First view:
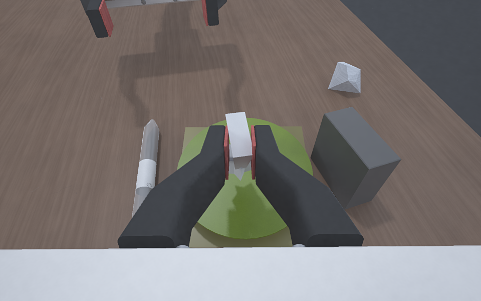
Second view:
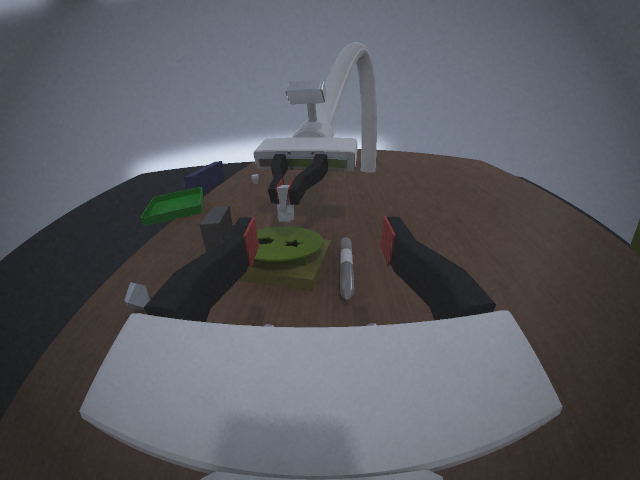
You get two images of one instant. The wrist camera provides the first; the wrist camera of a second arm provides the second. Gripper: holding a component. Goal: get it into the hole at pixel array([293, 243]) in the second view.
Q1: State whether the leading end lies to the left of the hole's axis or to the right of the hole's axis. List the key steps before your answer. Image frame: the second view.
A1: Leading end at (285, 220), hole at (293, 243)
Gap along the axis ≈ 22.6 mm
Pushed straight in, it lands at (286, 237)
Its miss has a component of 6.9 px to the left
Scale that way ≈ 0.83 px/mm
Offset = 6.9 / 0.83 = 8.3 mm
Final answer: Left
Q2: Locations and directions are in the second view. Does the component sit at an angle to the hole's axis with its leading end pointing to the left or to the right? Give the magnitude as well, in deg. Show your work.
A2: Leading end at (285, 220)
30 mm back along its center line: (284, 195)
If it were straight, that would be at (284, 195)
The difference has a component of 0.3 px to the left
At about 0.85 px/mm, that's 0.3 / 0.85 = 0.4 mm
Its back end leans asin(0.4 / 30) = 1° that way, so its leading end points to the right
Final answer: Right, 1°
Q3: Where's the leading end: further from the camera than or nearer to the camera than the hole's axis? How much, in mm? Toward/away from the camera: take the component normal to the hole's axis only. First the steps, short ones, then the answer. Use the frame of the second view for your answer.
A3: The second view: leading end at (285, 220), hole at (293, 243)
The first view: leading end at (237, 167), hole at (220, 164)
Let g be the gap along the axis, d the offset away from the second view's camera, and s the offset to the right in the second view
s ≈ -8.3 mm
In the second view it looks 28.2 mm out along the axis: 0.93 g + 0.38 d + 0.01 s = 28.2
In the first view it looks -3.6 mm out along the axis: 0.51 g - 0.85 d - 0.16 s = -3.6
Solving: g = 22.5 mm, d = 19.3 mm
Final answer: Further, 19.3 mm
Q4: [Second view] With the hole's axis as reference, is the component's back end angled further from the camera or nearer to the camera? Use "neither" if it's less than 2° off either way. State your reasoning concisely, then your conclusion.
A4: If it were straight, the component would be seen about 73° from end-on
It's seen about 76° from end-on
Its back end leans 76 - 73 = 3° further from the camera, so its leading end points nearer to the camera
Final answer: Further
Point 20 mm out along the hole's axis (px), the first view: (218, 150)
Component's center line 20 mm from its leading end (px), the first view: (238, 152)
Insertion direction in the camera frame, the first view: [0.00, 0.55, 0.84]
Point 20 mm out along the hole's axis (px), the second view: (292, 227)
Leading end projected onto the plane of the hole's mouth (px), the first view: (238, 182)
